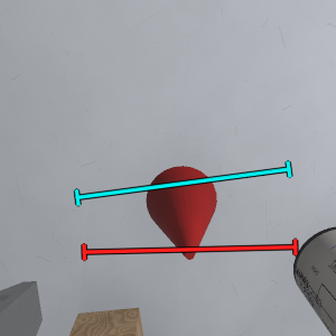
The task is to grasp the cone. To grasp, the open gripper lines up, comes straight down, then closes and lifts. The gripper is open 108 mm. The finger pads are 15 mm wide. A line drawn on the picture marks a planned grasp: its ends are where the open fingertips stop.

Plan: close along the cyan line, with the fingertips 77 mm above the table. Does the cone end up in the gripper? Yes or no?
No
